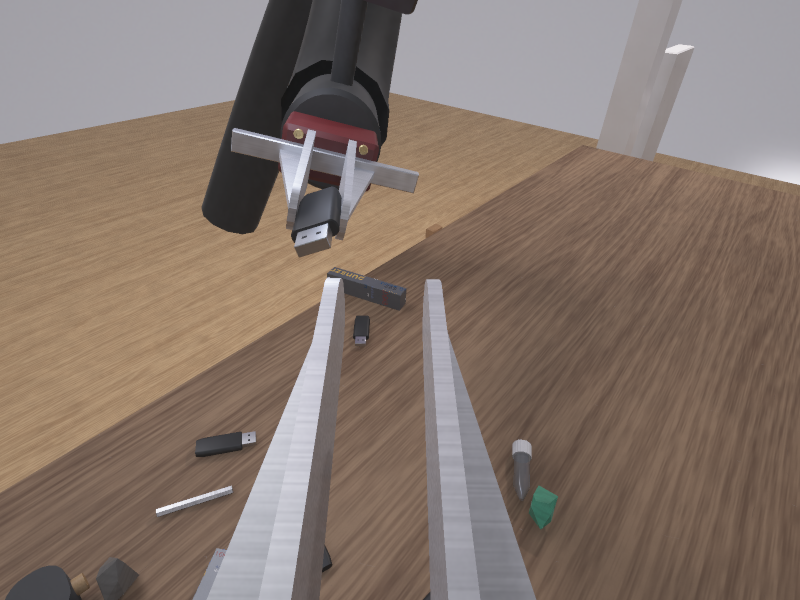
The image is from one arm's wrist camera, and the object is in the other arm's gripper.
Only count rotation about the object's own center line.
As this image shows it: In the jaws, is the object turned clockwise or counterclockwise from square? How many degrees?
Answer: Counterclockwise, 31 degrees

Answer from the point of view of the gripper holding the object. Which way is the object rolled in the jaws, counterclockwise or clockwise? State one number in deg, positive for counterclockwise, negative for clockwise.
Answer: -31
